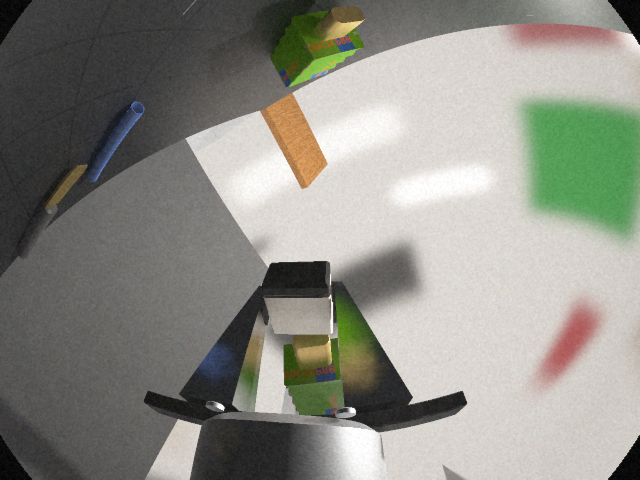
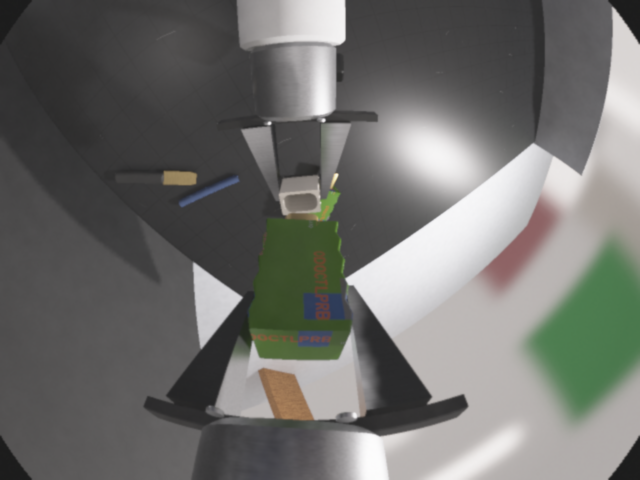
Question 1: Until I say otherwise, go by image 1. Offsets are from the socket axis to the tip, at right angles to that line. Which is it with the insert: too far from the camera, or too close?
Too far from the camera, 2.2 mm.
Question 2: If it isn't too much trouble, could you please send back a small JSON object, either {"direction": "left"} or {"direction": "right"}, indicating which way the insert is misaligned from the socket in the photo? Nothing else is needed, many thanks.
{"direction": "right"}
